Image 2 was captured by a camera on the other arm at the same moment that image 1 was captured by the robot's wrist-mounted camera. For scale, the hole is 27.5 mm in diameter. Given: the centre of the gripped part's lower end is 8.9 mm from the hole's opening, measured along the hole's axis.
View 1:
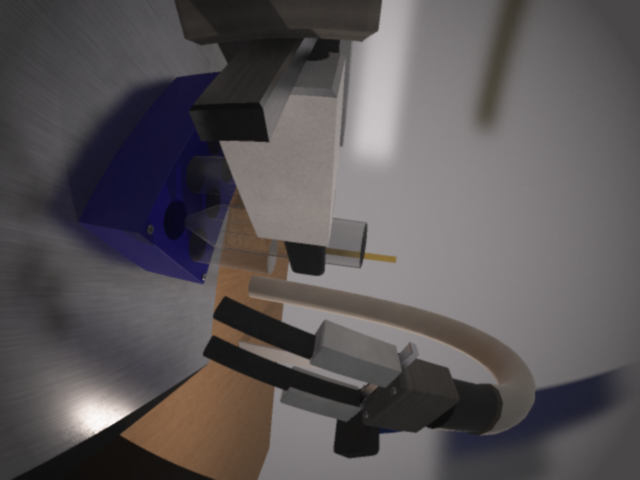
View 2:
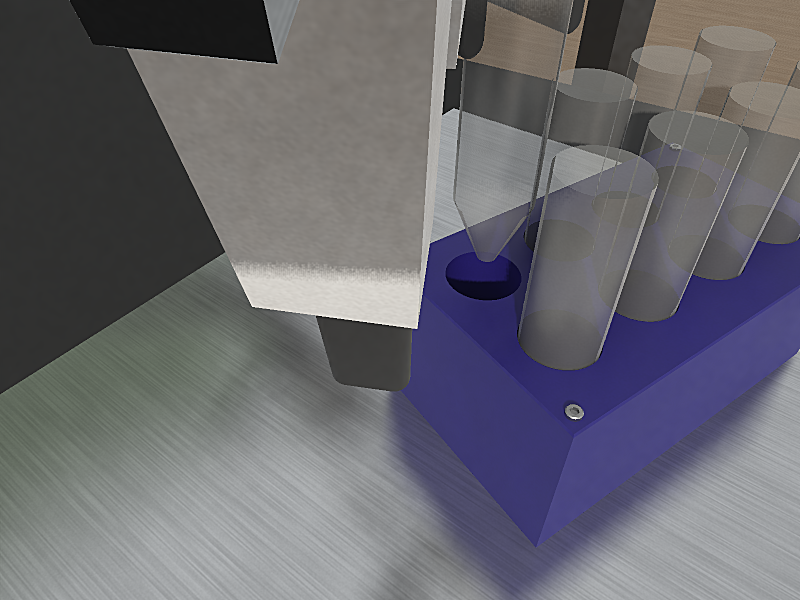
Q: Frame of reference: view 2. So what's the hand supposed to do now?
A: It's lined up and straight, so push it straight in.
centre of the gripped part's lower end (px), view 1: (186, 221)
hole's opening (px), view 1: (175, 219)
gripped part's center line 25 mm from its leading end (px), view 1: (220, 225)
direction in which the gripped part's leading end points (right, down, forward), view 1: [-0.99, -0.13, 0.06]
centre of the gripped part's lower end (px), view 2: (486, 255)
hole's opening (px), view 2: (483, 274)
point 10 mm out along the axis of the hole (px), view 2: (486, 253)
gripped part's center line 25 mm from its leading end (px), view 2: (494, 195)
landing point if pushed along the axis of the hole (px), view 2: (483, 275)
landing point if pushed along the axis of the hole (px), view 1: (176, 220)
